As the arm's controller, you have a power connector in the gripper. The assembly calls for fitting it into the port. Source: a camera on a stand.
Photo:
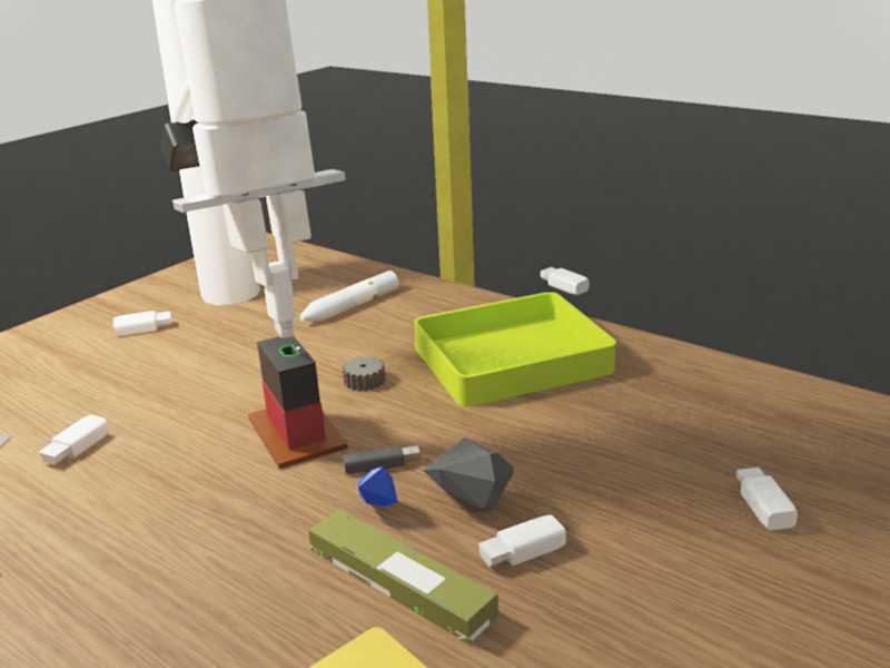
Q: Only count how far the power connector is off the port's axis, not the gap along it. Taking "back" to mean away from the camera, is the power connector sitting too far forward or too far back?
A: too far forward
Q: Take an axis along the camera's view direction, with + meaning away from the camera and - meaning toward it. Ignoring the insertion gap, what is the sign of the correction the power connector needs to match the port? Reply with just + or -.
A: +
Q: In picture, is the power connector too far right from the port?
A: No
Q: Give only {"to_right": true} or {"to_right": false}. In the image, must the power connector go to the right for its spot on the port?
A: {"to_right": true}
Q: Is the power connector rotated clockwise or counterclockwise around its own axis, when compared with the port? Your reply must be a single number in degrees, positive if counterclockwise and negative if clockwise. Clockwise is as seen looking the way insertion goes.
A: +6
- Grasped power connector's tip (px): (284, 333)
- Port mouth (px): (288, 350)
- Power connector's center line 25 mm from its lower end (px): (280, 301)
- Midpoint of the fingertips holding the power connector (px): (277, 279)
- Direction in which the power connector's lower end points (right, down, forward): [0.04, 0.90, 0.43]
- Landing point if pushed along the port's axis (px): (287, 354)
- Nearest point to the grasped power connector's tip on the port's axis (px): (285, 330)
